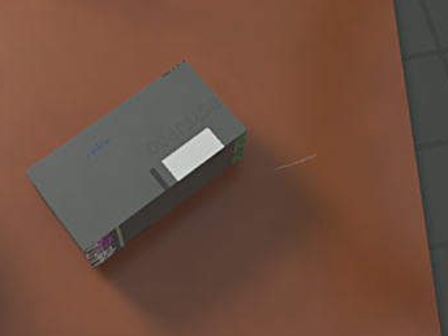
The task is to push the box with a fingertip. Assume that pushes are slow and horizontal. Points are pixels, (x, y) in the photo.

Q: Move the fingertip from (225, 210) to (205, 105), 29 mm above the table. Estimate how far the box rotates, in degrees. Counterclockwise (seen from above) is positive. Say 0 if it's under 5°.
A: 29

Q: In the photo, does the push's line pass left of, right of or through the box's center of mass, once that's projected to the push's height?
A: Right of it

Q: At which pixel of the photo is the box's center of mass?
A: (139, 163)
